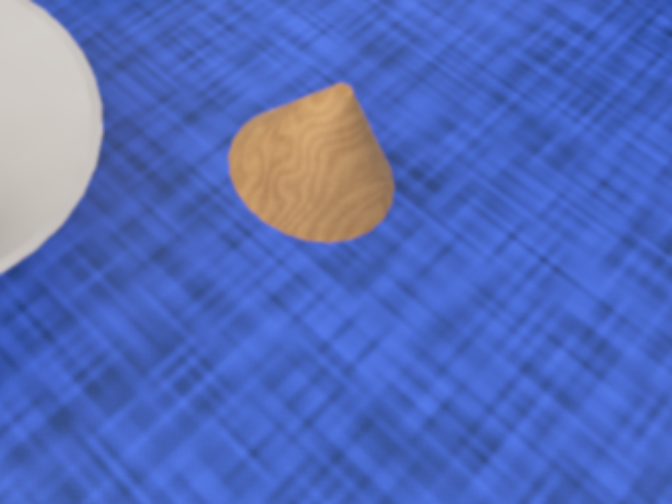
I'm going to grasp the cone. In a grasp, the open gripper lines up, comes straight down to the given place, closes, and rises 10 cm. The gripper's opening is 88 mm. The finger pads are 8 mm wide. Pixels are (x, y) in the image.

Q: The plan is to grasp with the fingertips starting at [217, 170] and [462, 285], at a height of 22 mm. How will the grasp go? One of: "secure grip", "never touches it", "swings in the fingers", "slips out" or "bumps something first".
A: never touches it
